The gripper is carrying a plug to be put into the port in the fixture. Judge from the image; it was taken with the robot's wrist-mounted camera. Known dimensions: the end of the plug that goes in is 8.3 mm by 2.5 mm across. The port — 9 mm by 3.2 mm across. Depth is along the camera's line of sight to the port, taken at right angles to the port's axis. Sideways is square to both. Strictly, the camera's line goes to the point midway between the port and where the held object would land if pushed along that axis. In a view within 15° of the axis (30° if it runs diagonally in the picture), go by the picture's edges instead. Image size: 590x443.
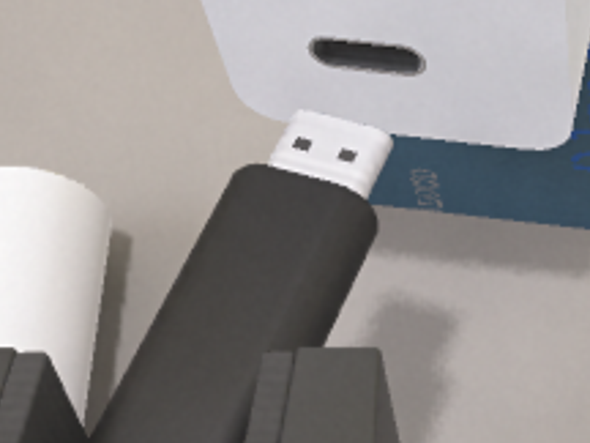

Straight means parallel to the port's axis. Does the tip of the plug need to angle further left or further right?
Further left
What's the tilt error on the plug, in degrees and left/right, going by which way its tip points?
9° right
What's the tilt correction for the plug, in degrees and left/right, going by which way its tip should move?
9° left
